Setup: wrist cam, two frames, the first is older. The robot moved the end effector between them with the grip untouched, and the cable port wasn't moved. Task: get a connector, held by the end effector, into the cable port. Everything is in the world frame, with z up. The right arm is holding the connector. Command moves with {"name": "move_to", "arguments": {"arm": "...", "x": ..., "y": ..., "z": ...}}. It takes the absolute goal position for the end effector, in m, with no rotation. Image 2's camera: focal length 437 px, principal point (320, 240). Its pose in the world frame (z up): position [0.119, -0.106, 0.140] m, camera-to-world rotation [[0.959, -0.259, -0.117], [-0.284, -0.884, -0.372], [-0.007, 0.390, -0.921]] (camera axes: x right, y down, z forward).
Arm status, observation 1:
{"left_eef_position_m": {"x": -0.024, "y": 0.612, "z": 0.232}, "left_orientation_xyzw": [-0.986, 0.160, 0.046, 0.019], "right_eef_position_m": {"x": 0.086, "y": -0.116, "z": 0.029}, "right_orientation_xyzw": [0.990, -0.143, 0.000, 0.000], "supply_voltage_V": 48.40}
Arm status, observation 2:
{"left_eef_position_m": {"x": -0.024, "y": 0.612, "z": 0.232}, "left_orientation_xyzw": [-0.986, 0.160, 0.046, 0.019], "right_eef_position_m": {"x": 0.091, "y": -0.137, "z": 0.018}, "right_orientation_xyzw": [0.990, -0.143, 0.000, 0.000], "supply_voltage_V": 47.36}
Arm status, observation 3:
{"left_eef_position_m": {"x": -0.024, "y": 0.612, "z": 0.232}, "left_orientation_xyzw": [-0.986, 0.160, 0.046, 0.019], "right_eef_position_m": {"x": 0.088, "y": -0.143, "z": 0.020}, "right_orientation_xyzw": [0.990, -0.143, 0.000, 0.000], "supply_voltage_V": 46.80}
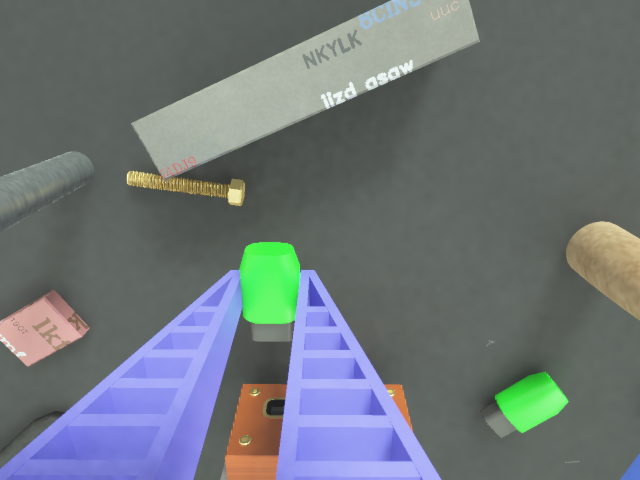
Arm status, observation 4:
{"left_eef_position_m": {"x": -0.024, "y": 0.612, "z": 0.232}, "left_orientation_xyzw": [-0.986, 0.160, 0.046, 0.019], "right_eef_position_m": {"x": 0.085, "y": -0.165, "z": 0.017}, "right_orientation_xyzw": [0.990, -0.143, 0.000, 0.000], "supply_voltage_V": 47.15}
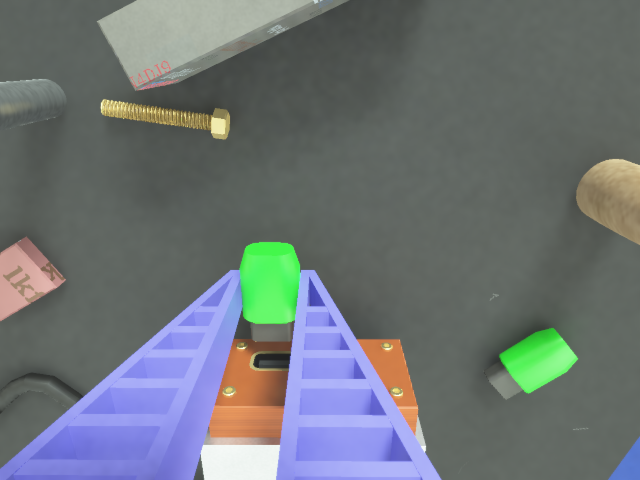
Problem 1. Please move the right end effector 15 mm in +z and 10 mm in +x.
{"name": "move_to", "arguments": {"arm": "right", "x": 0.095, "y": -0.165, "z": 0.032}}
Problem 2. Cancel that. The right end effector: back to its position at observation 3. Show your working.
Now at {"x": 0.085, "y": -0.165, "z": 0.017}
Move by {"x": 0.003, "y": 0.022, "z": 0.003}
x: 0.085 + 0.003 = 0.088
y: -0.165 + 0.022 = -0.143
z: 0.017 + 0.003 = 0.020
=> {"name": "move_to", "arguments": {"arm": "right", "x": 0.088, "y": -0.143, "z": 0.020}}
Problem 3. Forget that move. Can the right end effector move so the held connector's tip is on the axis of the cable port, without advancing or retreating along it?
{"name": "move_to", "arguments": {"arm": "right", "x": 0.085, "y": -0.165, "z": 0.017}}
